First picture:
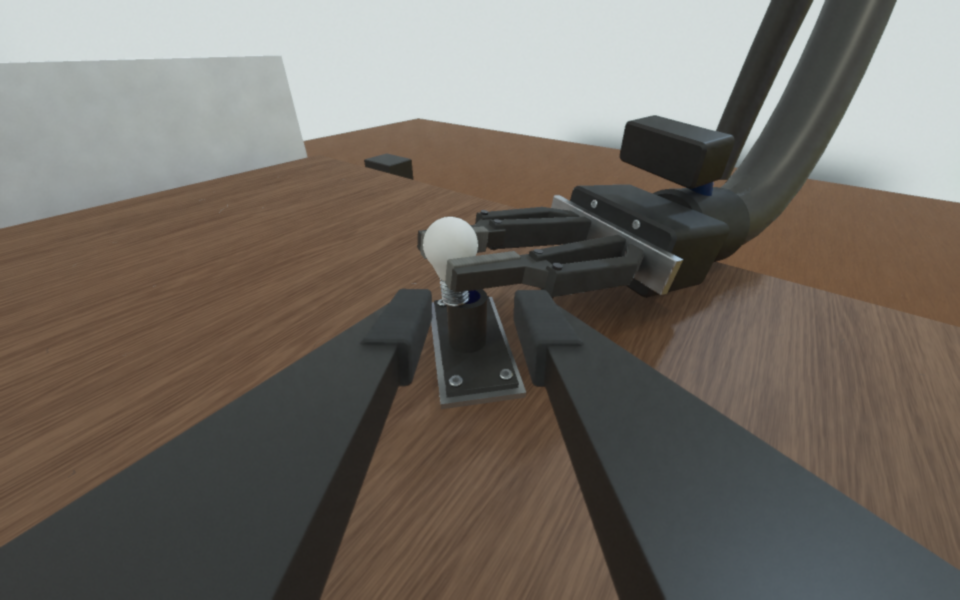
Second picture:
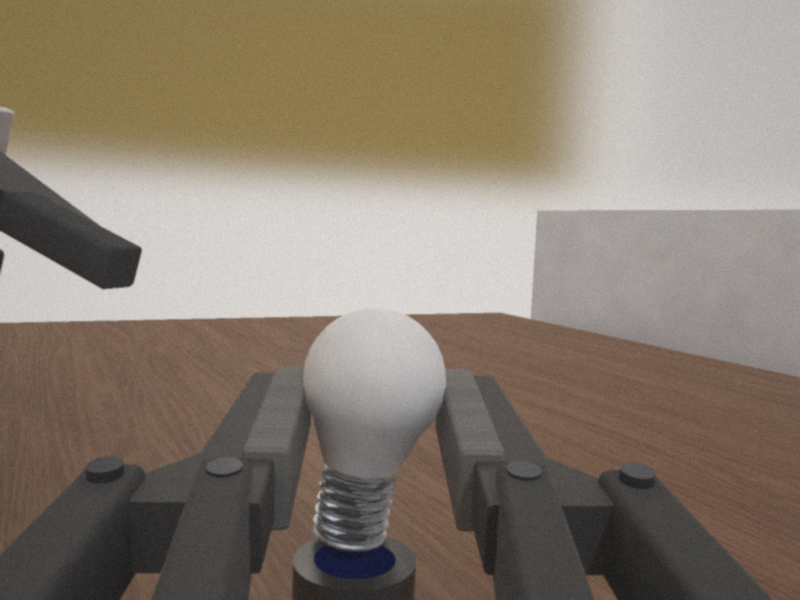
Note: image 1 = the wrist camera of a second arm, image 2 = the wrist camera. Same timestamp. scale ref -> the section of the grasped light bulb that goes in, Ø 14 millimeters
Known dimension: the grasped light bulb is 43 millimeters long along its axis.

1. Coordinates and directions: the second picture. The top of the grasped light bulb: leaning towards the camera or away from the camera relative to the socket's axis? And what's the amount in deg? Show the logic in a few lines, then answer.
If it were straight, the grasped light bulb would be seen about 65° from end-on
It's seen about 65° from end-on
Its top leans 65 - 65 = 0°
Answer: 0°

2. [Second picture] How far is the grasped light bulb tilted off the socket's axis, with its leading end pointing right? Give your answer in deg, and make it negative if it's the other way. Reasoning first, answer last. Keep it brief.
Leading end at (348, 535)
30 mm back along its center line: (374, 379)
If it were straight, that would be at (354, 376)
The difference has a component of 20.0 px right
At about 5.5 px/mm, that's 20.0 / 5.5 = 3.6 mm
Its top leans asin(3.6 / 30) = 7° that way, so its leading end points left
Answer: -7

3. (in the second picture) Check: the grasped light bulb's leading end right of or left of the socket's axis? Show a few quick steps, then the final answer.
Leading end at (348, 535), socket at (354, 558)
Gap along the axis ≈ 0.9 mm
Pushed straight in, it lands at (348, 540)
Its miss has a component of 7.1 px left
Scale that way ≈ 5.54 px/mm
Offset = 7.1 / 5.54 = 1.3 mm
Answer: left

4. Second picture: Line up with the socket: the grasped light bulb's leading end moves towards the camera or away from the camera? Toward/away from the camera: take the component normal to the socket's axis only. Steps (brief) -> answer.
The second picture: leading end at (348, 535), socket at (354, 558)
The first picture: leading end at (455, 299), socket at (466, 296)
Let g be the gap along the axis, d the offset away from the second picture's camera, and s the offset to the right in the second picture
s ≈ -1.3 mm
In the second picture it looks 4.0 mm out along the axis: 0.9 g + 0.44 d = 4.0
In the first picture it looks -5.9 mm across the axis (right is positive): -0.89 d - 0.46 s = -5.9
Solving: g = 0.9 mm, d = 7.3 mm
Answer: towards
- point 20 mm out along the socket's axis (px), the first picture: (466, 263)
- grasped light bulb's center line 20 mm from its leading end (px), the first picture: (452, 264)
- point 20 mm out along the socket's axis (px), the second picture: (359, 447)
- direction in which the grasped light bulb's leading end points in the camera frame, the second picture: [-0.17, 0.98, 0.10]
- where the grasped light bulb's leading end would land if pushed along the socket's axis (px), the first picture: (455, 301)

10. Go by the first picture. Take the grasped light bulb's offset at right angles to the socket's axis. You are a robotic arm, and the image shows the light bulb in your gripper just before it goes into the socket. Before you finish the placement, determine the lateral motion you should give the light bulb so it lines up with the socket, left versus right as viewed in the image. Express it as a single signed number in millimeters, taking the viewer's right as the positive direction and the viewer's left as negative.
+6.0 mm

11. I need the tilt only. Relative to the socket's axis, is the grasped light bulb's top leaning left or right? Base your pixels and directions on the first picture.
left

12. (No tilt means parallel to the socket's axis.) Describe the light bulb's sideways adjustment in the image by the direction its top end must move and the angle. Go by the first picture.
Right, 3°
